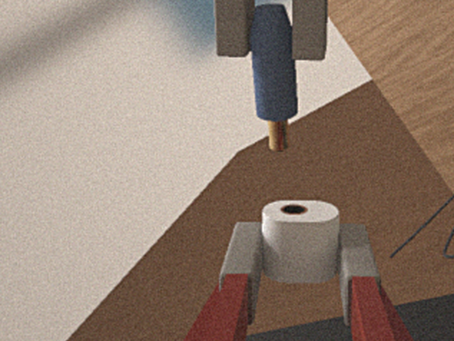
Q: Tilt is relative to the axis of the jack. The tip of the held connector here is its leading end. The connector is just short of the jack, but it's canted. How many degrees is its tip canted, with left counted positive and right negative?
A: -4°
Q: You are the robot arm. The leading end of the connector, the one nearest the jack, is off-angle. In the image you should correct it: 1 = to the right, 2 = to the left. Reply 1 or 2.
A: 2
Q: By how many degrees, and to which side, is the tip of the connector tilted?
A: 4° to the right
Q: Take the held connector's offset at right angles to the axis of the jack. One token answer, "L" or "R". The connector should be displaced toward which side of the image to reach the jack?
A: R
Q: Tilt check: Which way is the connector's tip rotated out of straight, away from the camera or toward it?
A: The tip is rotated 16° away from the camera.
